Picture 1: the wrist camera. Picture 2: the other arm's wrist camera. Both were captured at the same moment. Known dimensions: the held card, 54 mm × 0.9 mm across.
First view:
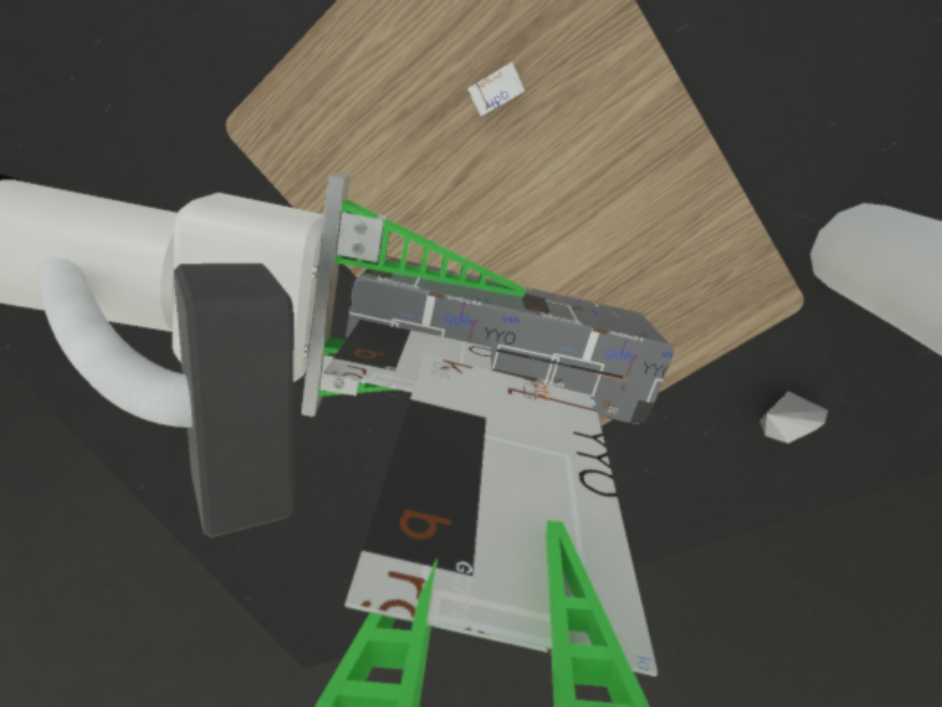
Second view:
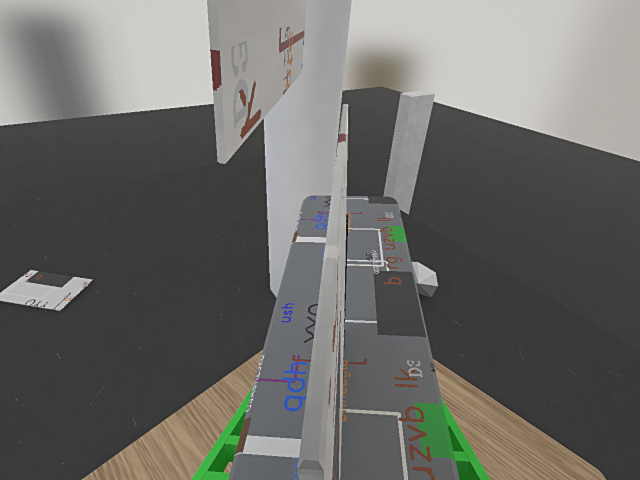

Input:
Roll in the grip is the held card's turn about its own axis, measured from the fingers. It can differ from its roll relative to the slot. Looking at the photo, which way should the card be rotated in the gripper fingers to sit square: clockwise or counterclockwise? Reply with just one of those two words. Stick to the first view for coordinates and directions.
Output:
counterclockwise
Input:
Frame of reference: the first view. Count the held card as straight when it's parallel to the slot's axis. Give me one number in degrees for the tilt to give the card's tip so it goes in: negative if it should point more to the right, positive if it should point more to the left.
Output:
+5°
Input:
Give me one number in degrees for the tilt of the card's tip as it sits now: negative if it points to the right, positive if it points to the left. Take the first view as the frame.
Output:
-5°
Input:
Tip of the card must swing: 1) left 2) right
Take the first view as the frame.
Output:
1
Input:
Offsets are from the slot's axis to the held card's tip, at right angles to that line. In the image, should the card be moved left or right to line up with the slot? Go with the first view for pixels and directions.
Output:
Right
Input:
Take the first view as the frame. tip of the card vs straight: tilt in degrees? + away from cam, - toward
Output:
-6°
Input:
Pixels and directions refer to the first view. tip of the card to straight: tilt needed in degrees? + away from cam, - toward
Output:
+6°
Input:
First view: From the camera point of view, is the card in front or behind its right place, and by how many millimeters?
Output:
In front, 23.1 mm
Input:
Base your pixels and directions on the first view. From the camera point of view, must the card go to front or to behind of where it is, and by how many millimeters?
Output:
To behind, 23.1 mm
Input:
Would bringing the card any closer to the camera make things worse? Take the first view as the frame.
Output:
Yes
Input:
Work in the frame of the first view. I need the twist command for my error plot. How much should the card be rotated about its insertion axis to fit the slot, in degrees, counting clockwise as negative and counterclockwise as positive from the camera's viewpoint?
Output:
2°
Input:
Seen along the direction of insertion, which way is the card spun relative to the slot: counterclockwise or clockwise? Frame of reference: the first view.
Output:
It's spun clockwise.
